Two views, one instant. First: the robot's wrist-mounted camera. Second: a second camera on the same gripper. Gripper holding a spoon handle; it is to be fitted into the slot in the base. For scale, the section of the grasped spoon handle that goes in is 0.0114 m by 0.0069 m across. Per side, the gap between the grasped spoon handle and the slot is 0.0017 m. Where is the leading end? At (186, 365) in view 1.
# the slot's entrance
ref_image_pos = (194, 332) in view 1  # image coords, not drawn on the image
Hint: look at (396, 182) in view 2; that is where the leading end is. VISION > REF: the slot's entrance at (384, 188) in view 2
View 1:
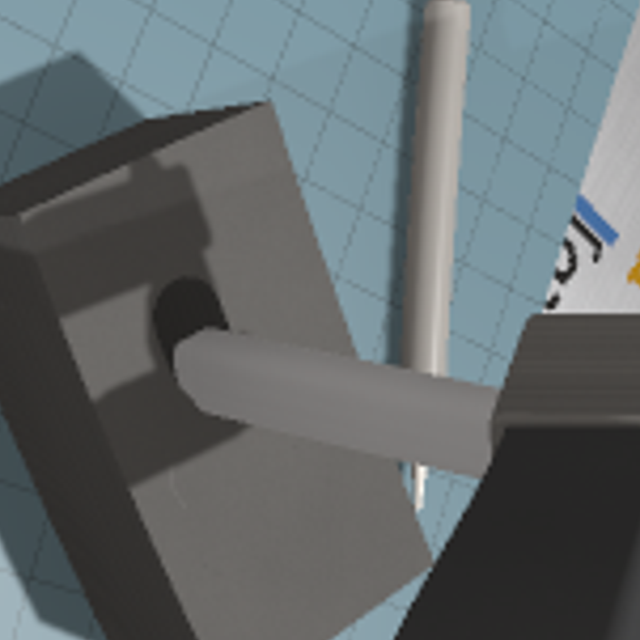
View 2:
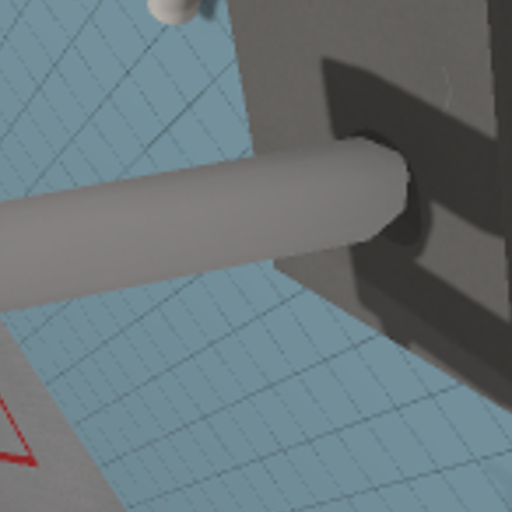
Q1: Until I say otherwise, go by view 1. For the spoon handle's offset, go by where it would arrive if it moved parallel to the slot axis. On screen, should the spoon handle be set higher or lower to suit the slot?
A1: higher
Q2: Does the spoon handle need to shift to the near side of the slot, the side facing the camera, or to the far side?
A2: far
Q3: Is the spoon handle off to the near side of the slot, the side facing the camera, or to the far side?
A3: near
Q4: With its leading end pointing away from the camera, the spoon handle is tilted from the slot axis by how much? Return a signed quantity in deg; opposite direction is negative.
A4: -20
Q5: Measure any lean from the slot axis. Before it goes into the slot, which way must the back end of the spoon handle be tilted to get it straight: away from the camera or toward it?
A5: The back end must be tilted 20° toward the camera.
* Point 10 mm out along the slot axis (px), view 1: (232, 336)
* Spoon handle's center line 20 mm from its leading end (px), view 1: (308, 393)
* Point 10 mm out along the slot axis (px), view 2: (315, 233)
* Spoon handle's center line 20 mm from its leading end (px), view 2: (222, 215)
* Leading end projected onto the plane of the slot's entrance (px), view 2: (404, 177)
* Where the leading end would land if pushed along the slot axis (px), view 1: (182, 364)
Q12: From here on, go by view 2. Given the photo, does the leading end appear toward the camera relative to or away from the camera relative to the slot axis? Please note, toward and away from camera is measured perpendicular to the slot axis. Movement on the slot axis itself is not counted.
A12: Toward
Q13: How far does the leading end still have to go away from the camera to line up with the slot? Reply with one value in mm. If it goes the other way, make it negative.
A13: 4
